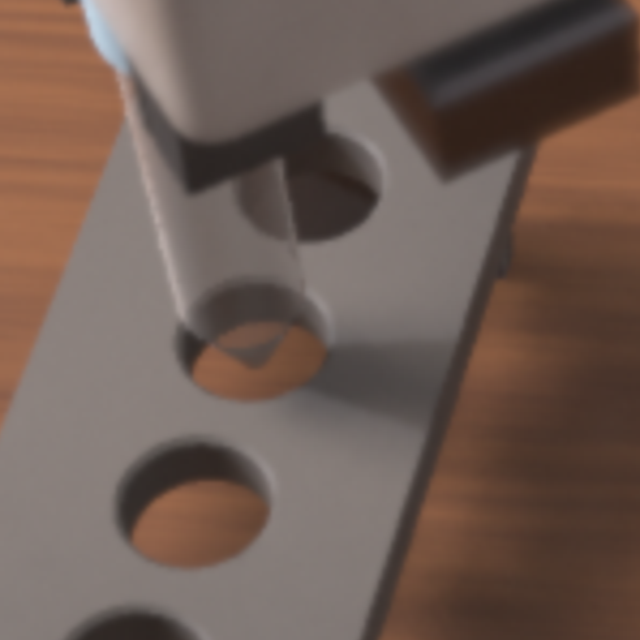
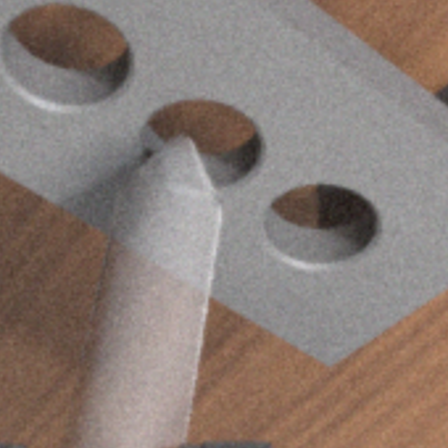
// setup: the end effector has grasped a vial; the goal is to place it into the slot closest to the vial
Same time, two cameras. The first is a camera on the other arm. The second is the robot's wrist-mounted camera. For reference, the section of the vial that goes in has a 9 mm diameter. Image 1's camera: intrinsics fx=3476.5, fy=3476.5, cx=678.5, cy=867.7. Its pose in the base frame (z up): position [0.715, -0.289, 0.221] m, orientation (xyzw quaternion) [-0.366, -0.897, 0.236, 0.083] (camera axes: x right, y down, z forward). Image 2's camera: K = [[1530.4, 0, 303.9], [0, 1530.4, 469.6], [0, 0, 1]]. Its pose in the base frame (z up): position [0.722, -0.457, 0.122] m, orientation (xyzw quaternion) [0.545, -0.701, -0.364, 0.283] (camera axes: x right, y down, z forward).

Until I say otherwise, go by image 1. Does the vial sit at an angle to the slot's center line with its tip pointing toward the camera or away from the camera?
away

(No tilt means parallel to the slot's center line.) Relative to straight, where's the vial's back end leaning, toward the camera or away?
It's leaning toward the camera.

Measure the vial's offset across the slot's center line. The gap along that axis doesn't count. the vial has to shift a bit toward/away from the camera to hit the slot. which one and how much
away, 1.8 mm
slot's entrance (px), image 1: [254, 337]
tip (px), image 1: [254, 356]
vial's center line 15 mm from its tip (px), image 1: [227, 235]
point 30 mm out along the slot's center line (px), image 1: [194, 50]
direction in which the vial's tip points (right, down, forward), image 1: [0.01, 0.41, 0.91]
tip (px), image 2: [181, 144]
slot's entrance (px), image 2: [200, 149]
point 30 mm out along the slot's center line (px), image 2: [185, 419]
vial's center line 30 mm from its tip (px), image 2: [131, 407]
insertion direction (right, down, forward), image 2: [0.00, -0.82, 0.58]
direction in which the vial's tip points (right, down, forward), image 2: [0.08, -0.80, 0.60]
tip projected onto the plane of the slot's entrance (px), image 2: [181, 142]
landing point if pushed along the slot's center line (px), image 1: [255, 358]

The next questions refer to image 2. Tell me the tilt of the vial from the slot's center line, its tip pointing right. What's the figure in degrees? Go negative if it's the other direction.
+5

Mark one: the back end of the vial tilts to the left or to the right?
left
